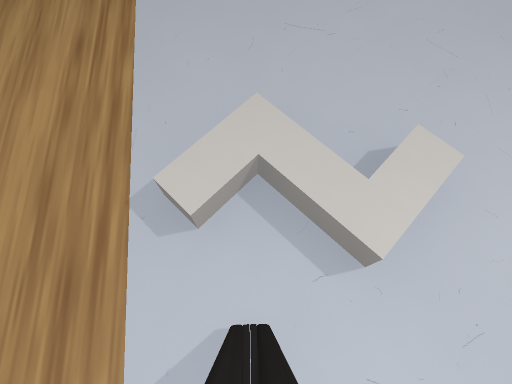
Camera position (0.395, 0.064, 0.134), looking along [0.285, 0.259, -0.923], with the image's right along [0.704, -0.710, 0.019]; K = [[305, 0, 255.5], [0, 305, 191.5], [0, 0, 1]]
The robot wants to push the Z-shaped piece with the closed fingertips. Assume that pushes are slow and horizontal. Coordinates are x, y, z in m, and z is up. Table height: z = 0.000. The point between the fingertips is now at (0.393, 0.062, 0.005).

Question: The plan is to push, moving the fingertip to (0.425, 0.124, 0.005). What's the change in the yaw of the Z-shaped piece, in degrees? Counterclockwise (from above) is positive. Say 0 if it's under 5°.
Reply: -17
